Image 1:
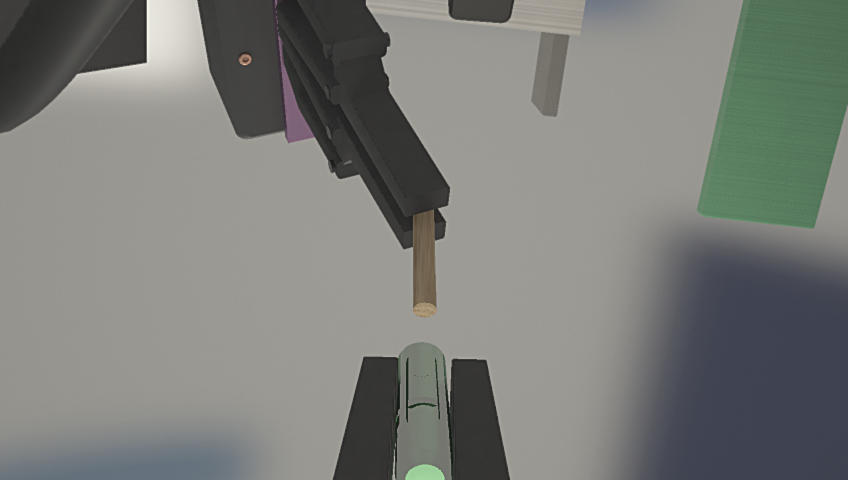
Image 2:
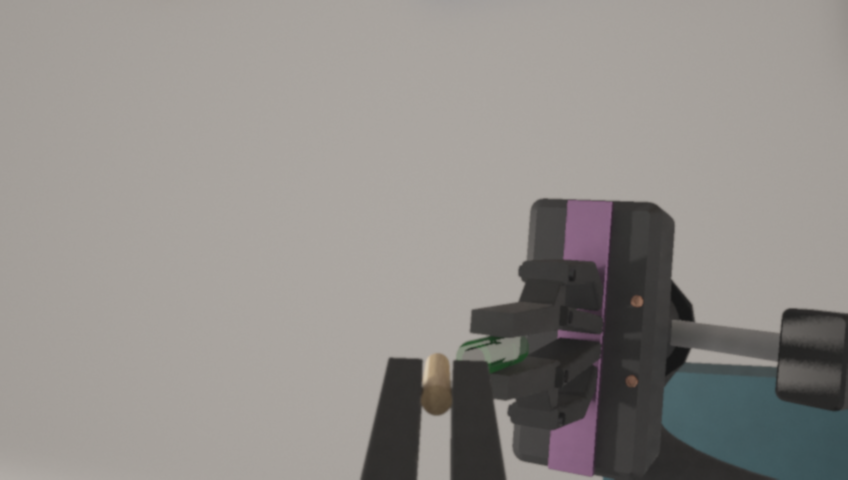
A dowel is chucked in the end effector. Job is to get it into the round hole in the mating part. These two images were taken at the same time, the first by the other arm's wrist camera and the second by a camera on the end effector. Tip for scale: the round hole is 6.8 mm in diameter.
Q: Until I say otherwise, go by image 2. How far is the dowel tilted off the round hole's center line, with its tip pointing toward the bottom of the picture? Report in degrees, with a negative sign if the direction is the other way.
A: -9

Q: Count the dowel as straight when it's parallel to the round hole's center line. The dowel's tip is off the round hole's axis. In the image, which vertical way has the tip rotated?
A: Up

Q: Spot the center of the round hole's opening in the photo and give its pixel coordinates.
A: [473, 359]

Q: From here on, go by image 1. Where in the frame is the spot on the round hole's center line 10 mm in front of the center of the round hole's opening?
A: [420, 339]

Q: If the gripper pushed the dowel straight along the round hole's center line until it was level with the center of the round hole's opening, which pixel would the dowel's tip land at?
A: [427, 363]

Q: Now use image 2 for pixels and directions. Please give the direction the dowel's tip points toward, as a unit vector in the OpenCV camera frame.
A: [0.02, 0.01, 1.00]

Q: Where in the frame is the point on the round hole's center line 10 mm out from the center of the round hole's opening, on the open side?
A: [459, 363]

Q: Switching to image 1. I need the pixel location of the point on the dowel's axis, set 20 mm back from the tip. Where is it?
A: [423, 251]

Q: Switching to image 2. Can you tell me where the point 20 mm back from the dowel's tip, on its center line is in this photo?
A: [437, 379]

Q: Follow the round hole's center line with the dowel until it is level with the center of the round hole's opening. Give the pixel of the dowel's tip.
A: [473, 354]

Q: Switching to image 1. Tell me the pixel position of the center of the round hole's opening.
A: [421, 362]

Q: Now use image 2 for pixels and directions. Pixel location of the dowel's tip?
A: [437, 364]

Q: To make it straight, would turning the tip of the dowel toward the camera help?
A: Yes

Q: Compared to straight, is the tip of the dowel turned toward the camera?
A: No

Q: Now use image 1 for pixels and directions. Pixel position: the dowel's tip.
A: [424, 310]

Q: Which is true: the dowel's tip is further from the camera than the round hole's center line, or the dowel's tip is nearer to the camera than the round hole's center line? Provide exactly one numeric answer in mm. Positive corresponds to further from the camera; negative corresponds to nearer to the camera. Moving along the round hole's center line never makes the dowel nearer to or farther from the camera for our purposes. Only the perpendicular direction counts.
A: +0.1
